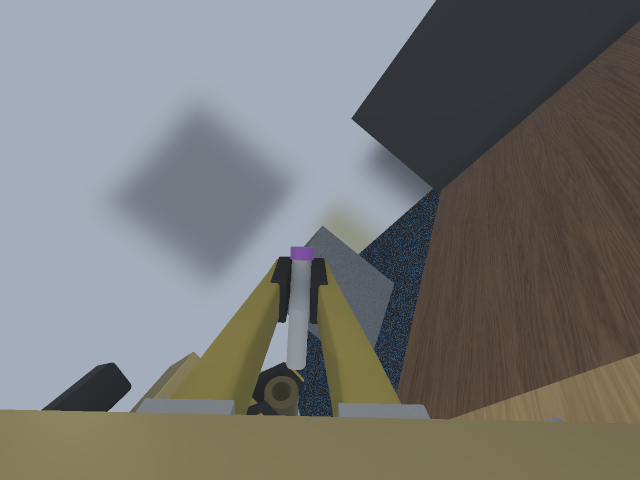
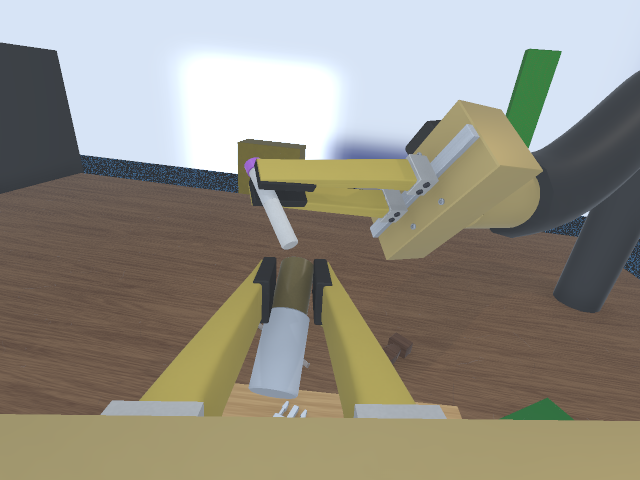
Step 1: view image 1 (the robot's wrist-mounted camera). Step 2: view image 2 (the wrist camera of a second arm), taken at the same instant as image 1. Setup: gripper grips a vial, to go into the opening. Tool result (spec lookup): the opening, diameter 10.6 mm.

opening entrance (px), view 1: (281, 391)
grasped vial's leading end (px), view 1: (295, 366)
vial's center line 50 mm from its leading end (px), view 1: (301, 269)
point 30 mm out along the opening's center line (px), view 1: (280, 357)
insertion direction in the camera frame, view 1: [-0.06, 0.81, 0.58]
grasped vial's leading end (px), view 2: (290, 245)
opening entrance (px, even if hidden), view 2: (297, 265)
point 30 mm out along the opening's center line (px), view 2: (306, 221)
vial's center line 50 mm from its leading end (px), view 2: (259, 178)
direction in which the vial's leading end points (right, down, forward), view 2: [0.42, 0.84, -0.35]
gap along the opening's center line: 15 mm
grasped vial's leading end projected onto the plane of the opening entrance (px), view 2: (285, 268)
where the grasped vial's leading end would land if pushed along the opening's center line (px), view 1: (295, 382)
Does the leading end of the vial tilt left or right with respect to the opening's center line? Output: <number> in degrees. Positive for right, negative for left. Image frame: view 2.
34
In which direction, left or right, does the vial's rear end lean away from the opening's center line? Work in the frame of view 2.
left
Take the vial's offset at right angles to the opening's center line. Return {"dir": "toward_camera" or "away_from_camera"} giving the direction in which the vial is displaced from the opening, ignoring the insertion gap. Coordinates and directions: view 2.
{"dir": "away_from_camera"}
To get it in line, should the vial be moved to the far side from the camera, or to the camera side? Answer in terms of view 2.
To the camera side, 6 mm.
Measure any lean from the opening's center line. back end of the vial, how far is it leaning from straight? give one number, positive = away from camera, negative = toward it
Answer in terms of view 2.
-7°
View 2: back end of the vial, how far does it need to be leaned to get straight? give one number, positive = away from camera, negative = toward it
+7°
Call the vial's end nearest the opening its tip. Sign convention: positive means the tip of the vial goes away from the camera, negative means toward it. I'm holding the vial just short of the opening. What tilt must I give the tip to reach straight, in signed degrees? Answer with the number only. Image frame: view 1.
34
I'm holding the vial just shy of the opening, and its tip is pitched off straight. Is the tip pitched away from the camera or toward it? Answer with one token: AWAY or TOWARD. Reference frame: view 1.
TOWARD
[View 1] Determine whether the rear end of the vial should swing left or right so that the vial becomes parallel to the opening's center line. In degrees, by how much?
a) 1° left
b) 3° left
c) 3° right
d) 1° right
b
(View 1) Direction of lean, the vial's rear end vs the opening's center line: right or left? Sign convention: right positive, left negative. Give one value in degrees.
3
